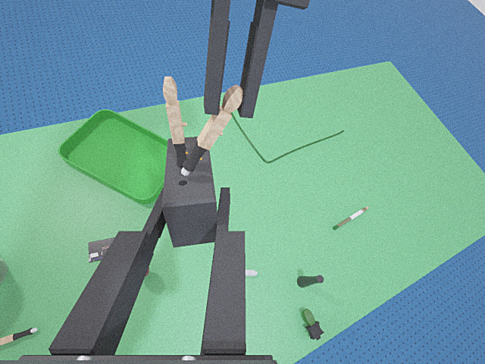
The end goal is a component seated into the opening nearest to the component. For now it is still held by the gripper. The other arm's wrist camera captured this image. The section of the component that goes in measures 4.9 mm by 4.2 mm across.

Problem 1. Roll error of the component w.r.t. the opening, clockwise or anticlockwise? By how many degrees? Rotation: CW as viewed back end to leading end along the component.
Unclear from this view: probably between 9° clockwise and 36° anticlockwise. I'd look again from closer, or from another side.

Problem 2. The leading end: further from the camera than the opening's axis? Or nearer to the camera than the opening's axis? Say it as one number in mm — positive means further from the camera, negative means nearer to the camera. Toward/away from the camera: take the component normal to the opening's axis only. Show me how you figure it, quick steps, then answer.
Leading end at (184, 173), opening at (182, 182)
Gap along the axis ≈ 3.9 mm
Pushed straight in, it lands at (185, 178)
Its miss has a component of 4.4 px further from the camera
Scale that way ≈ 1.05 px/mm
Offset = 4.4 / 1.05 = 4.2 mm
Final answer: 4.2

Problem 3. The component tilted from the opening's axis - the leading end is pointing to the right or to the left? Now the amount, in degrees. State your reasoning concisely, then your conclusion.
Leading end at (184, 173)
50 mm back along its center line: (228, 105)
If it were straight, that would be at (170, 91)
The difference has a component of 55.6 px to the right
At about 2.03 px/mm, that's 55.6 / 2.03 = 27.4 mm
Its back end leans asin(27.4 / 50) = 33° that way, so its leading end points to the left
Final answer: 33° left

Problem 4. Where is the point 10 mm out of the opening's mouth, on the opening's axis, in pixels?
(180, 170)

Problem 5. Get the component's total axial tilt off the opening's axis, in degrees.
33

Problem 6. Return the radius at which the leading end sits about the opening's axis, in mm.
4.6
